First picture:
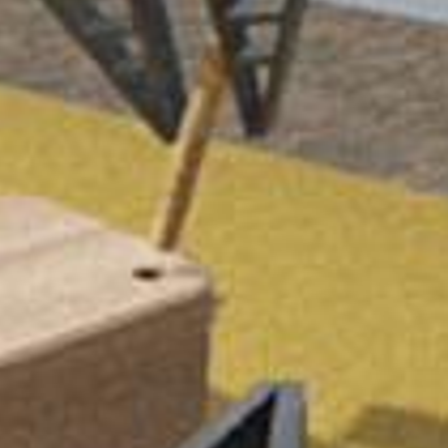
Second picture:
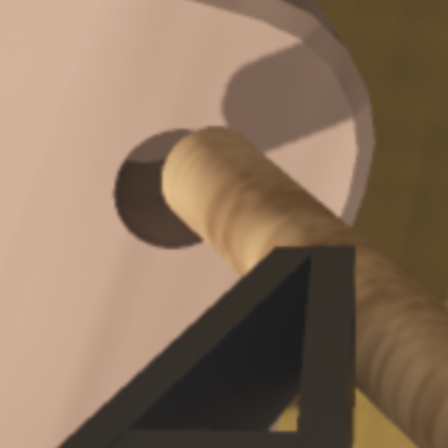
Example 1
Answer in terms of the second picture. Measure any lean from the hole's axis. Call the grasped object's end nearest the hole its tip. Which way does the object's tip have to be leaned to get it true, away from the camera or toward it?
Away

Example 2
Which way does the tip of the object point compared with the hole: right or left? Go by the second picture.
Left

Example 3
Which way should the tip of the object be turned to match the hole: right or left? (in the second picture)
Right

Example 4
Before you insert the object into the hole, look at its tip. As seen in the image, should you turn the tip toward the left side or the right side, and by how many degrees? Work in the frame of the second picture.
The right side, 13.1 degrees

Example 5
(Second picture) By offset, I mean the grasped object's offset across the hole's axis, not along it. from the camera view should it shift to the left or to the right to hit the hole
to the left

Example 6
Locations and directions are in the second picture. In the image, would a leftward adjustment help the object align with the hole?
Yes

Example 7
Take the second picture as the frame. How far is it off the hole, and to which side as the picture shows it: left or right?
1.9 mm to the right

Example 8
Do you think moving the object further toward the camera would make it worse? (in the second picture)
Yes

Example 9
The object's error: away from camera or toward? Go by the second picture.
Toward the camera.
